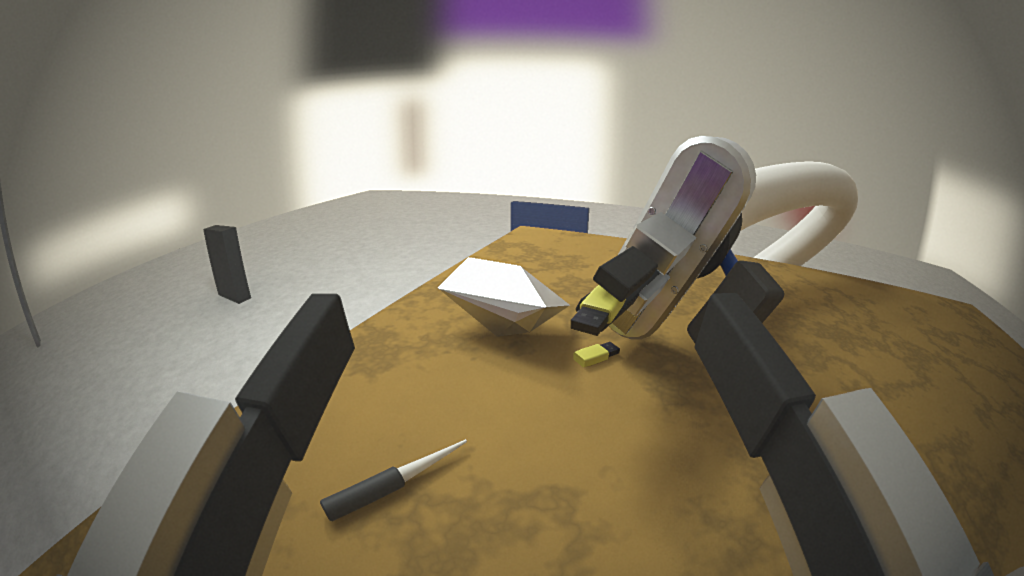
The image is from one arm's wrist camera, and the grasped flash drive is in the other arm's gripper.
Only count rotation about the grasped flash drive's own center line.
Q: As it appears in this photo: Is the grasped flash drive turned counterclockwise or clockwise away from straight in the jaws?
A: Counterclockwise
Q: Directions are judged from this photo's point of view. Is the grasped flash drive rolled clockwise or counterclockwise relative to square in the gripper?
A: Counterclockwise
